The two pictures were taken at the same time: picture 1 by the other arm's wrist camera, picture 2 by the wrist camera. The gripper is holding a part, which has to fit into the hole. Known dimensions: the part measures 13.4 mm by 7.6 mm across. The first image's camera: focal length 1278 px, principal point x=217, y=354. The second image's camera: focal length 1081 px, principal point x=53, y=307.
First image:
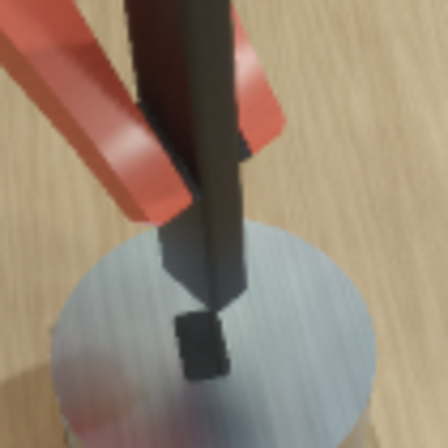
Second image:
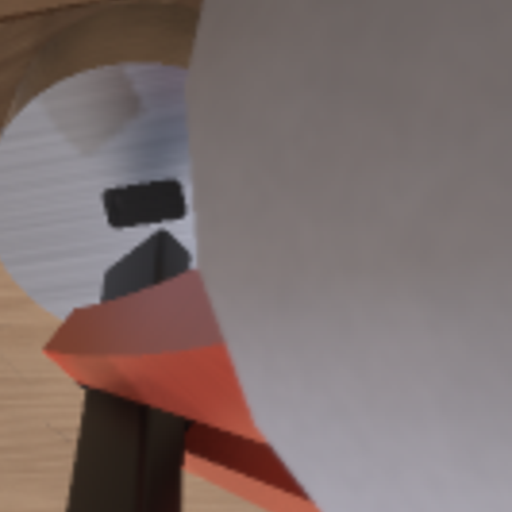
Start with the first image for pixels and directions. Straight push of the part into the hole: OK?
Not yet. Twist the part 32 degrees clockwise, as seen from its rear end. Shift the part 1 mm to the left and 2 mm toward the viewer. Then guide it straight in.
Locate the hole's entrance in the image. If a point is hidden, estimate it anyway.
x=201, y=344
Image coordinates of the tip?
x=204, y=276
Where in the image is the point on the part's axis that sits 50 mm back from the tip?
x=181, y=45
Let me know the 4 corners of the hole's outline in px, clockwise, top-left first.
x=171, y=315, x=217, y=307, x=233, y=375, x=185, y=383
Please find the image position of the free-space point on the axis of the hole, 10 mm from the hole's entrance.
x=199, y=312
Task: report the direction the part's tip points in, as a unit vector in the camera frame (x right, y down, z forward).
[0.05, 0.52, 0.85]
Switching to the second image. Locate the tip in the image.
x=147, y=266
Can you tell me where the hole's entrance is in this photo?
x=144, y=204
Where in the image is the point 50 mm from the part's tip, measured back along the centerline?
x=125, y=481
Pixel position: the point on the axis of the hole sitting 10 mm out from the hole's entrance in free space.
x=140, y=234
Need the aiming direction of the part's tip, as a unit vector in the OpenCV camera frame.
[0.12, -0.55, 0.82]
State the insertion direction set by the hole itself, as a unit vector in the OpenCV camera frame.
[0.13, -0.57, 0.81]
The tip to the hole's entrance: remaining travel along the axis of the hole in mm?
18 mm
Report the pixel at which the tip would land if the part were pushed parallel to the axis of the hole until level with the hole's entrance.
x=153, y=210
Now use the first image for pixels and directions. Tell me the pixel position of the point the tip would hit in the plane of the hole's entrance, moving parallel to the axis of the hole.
x=208, y=336
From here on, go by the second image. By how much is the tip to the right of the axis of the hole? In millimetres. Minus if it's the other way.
2
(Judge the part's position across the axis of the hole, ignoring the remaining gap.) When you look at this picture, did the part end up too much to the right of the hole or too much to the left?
right
